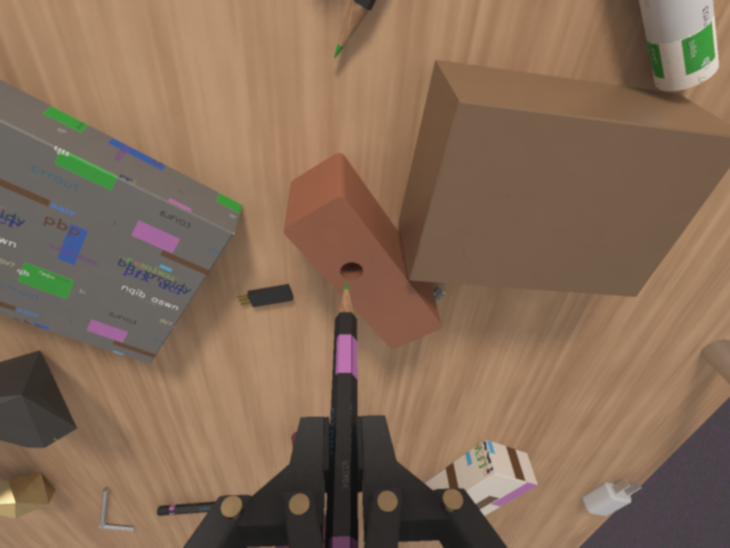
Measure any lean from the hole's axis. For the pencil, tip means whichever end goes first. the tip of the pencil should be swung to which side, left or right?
left

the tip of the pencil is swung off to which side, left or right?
right

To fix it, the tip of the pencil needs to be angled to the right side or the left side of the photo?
It needs to be angled to the left side.

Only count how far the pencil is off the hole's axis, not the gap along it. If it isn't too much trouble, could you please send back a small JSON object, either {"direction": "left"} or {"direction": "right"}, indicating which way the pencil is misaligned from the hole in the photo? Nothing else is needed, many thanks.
{"direction": "left"}

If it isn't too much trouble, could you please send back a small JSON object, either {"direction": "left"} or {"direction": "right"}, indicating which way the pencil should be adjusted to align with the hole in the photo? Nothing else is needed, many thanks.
{"direction": "right"}
